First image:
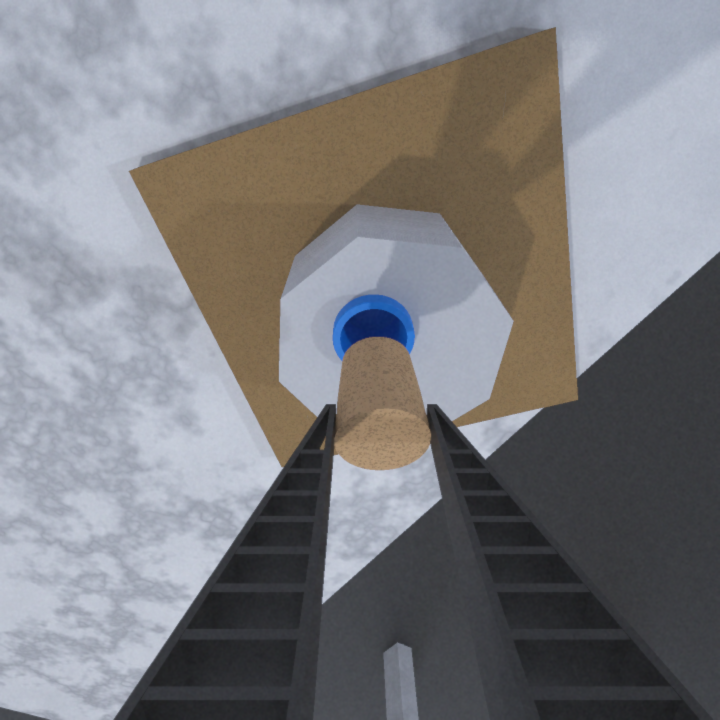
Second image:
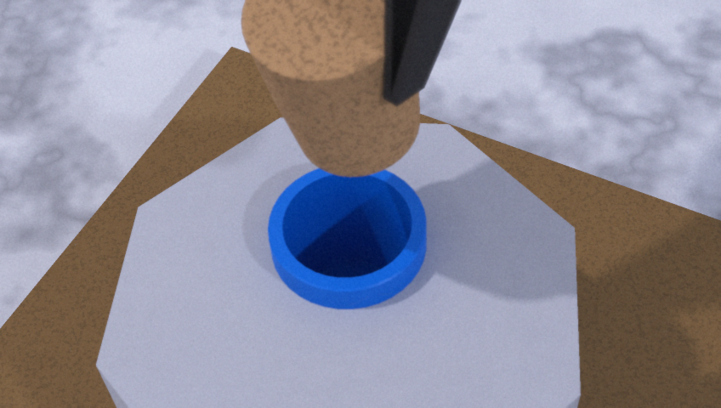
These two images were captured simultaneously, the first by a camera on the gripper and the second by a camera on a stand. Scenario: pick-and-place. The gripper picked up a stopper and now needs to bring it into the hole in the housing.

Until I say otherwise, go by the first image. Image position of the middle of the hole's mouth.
[373, 339]
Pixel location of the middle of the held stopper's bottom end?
[376, 363]
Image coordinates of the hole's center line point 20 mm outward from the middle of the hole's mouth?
[375, 363]
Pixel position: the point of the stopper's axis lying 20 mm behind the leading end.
[379, 402]
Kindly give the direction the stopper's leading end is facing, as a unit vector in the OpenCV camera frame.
[-0.03, -0.66, 0.75]
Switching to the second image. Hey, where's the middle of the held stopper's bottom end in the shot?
[358, 122]
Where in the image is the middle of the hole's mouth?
[346, 223]
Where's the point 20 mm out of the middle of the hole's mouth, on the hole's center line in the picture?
[341, 168]
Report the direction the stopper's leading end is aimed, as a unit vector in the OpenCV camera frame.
[0.16, 0.48, 0.86]
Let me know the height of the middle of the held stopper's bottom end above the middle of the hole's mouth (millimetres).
29.5
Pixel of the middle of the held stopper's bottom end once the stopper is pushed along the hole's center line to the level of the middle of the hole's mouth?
[363, 208]
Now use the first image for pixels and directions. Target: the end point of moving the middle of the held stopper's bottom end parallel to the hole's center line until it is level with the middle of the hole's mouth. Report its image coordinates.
[373, 328]
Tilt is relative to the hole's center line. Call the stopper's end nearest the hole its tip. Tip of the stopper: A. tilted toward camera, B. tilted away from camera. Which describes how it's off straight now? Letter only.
A
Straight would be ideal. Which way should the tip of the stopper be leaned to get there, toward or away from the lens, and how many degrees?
Away from the lens, 10°
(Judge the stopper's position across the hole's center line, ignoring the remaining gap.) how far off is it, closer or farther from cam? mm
closer, 5.7 mm
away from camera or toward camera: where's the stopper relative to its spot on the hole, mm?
toward camera, 5.7 mm
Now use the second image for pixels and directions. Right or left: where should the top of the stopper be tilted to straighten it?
right
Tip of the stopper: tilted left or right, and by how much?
Right by 7°
